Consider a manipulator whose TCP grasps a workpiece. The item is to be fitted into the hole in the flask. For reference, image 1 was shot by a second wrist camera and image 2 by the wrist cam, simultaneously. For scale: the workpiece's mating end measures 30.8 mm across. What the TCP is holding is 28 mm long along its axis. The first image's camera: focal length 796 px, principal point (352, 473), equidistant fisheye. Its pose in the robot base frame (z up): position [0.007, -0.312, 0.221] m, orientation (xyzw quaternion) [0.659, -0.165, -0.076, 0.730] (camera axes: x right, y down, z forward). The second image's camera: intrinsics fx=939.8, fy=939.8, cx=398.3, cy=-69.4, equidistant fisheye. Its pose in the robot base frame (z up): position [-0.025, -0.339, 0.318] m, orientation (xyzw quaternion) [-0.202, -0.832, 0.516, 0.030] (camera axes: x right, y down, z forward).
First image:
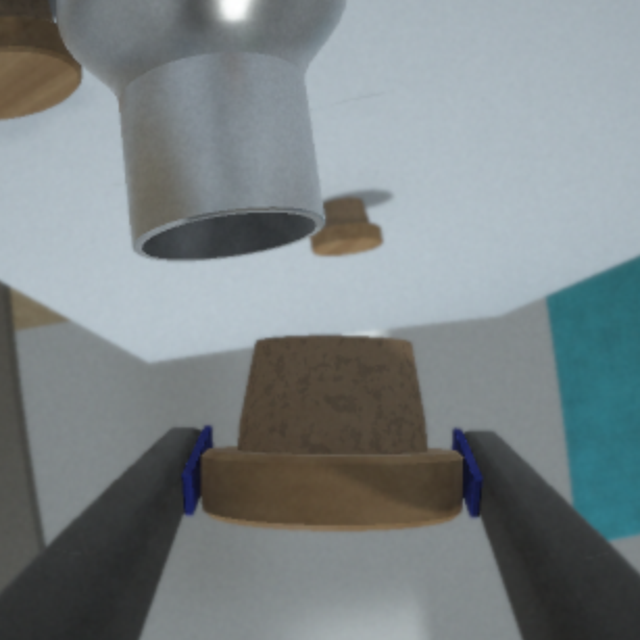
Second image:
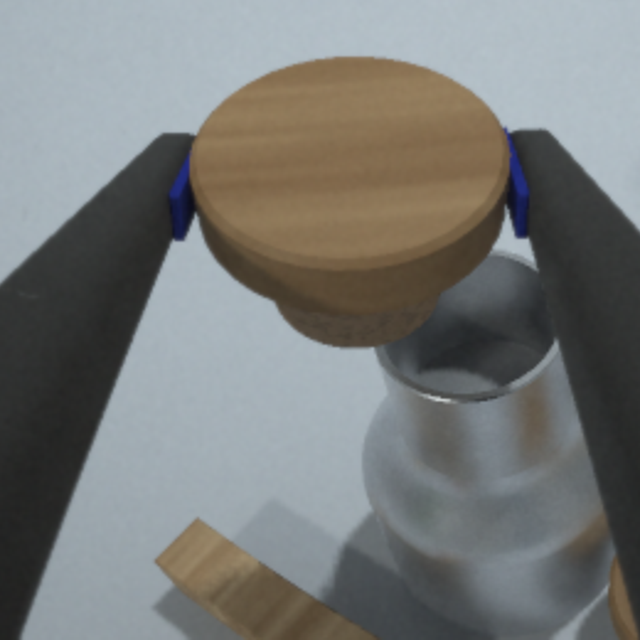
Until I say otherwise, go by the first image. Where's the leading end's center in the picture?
(333, 342)
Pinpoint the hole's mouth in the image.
(229, 237)
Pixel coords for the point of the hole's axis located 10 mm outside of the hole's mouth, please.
(236, 292)
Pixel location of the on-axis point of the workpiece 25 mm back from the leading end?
(332, 493)
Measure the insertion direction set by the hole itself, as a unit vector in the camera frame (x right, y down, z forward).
[-0.14, -0.99, -0.08]
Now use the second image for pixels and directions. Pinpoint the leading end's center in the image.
(356, 282)
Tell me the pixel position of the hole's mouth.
(469, 319)
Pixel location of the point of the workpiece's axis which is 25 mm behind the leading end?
(349, 162)
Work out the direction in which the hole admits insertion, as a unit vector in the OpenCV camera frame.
[0.16, 0.87, 0.47]
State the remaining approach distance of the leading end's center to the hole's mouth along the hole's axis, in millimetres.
21.9 mm
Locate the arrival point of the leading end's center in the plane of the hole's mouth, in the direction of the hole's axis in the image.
(381, 363)
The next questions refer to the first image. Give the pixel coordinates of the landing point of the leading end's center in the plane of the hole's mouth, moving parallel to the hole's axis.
(315, 214)
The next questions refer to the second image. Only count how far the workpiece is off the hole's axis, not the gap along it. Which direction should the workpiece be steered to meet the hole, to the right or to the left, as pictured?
It should be steered to the right.
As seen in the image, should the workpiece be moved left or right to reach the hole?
Right
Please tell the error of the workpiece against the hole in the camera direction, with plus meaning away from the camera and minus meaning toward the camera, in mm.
-5.0 mm
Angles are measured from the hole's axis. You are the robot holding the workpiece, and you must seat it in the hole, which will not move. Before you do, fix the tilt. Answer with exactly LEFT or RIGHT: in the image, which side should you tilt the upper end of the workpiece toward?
LEFT
